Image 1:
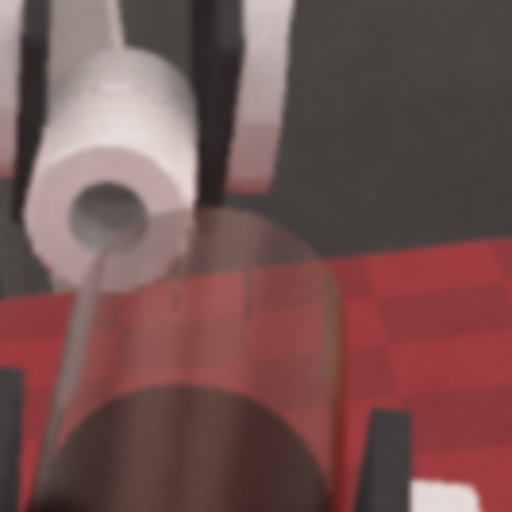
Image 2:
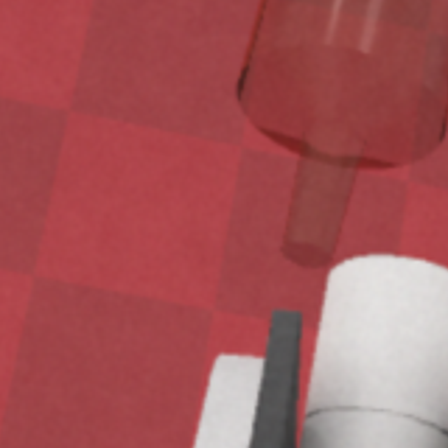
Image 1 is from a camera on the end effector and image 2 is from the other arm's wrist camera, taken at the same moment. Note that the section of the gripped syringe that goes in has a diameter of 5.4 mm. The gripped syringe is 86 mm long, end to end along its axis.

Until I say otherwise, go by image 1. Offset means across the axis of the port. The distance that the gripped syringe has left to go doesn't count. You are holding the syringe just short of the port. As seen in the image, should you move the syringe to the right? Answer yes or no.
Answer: No

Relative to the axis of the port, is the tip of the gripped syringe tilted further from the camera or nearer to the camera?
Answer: nearer

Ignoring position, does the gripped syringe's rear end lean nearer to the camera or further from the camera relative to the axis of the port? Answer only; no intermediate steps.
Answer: further

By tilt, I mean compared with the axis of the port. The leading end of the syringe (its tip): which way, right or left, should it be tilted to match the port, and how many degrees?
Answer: Left, 2°

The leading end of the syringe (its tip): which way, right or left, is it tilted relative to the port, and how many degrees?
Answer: Right, 2°
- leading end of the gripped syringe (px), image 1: (220, 232)
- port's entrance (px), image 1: (108, 219)
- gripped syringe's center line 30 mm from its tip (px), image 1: (194, 450)
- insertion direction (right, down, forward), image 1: [0.04, -0.38, 0.92]
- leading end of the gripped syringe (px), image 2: (306, 255)
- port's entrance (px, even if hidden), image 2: (403, 285)
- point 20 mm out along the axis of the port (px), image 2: (437, 77)
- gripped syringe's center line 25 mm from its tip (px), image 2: (362, 19)
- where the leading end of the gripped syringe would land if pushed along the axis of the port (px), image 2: (304, 269)
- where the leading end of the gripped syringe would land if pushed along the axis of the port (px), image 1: (220, 226)

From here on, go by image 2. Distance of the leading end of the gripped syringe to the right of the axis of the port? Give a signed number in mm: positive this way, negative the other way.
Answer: -8.4

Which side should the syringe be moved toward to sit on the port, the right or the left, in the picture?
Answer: right
